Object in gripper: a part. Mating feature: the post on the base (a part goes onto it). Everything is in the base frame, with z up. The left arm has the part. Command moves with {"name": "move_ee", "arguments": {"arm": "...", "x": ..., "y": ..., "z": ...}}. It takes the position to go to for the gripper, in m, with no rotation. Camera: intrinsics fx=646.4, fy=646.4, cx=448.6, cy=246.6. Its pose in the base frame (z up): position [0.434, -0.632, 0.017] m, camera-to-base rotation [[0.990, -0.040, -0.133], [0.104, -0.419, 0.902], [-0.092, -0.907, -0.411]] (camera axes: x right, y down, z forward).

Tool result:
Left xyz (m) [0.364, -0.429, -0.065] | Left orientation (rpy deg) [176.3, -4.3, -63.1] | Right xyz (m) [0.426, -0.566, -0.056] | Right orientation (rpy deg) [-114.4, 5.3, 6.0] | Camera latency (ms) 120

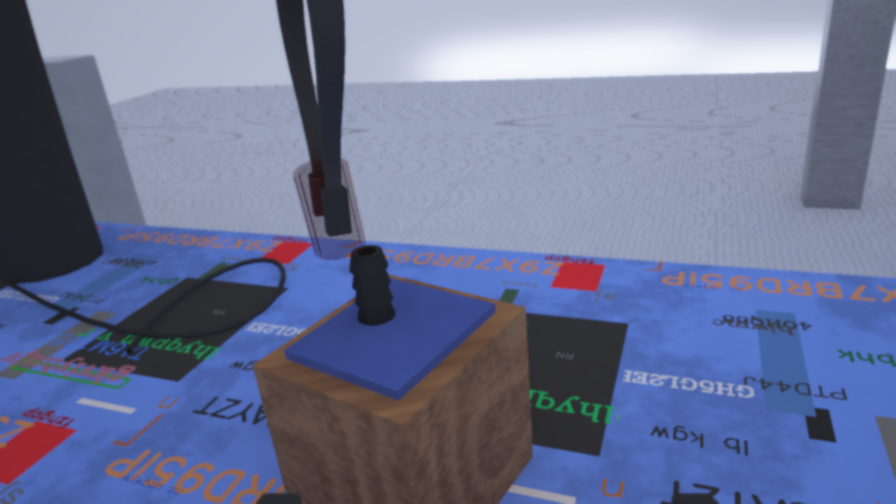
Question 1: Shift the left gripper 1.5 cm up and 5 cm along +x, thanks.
{"name": "move_ee", "arguments": {"arm": "left", "x": 0.414, "y": -0.429, "z": -0.050}}
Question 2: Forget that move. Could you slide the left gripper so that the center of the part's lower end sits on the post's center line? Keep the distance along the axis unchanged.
{"name": "move_ee", "arguments": {"arm": "left", "x": 0.372, "y": -0.425, "z": -0.065}}
